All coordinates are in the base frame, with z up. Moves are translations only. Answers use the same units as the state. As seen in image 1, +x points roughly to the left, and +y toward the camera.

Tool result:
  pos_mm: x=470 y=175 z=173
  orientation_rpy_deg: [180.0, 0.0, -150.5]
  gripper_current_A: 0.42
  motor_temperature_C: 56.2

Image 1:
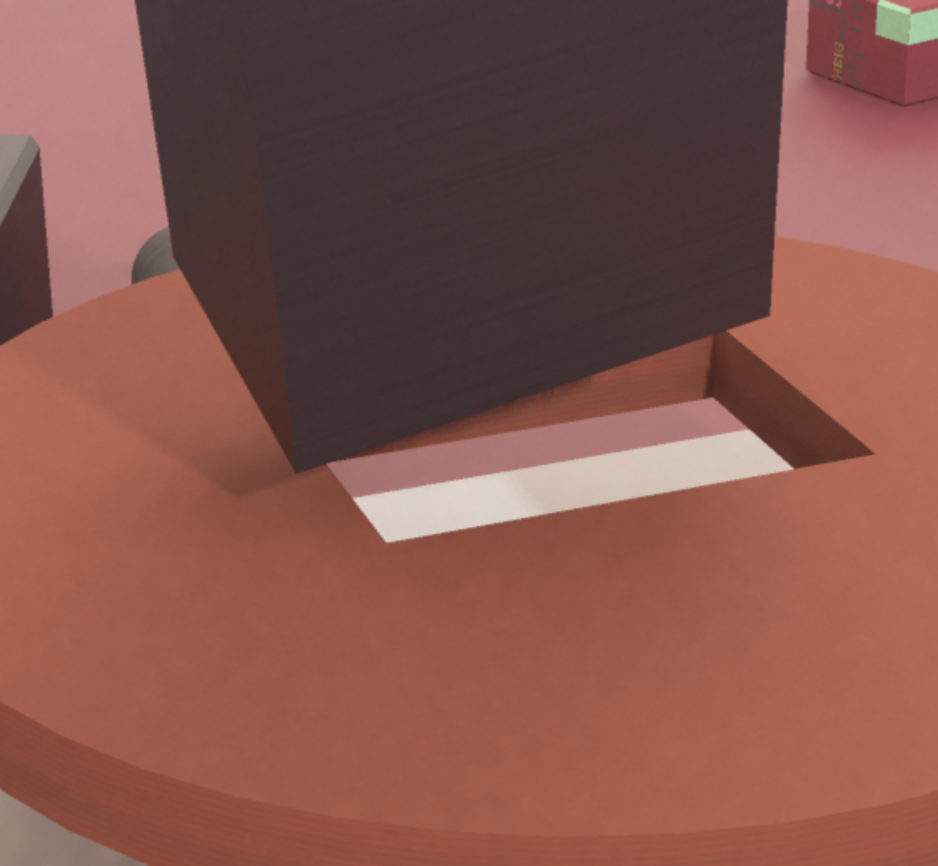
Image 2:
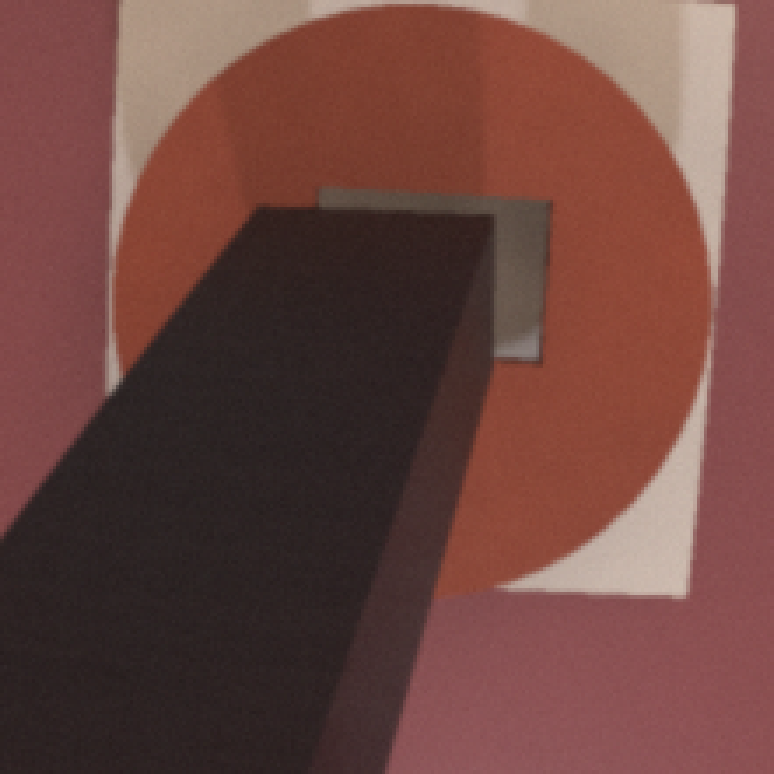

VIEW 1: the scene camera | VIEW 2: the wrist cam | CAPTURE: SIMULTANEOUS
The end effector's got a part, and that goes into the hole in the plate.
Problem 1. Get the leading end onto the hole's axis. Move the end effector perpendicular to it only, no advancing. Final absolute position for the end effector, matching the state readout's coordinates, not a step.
x=462 y=171 z=173

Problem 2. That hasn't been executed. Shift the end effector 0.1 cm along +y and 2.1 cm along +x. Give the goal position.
x=491 y=176 z=173
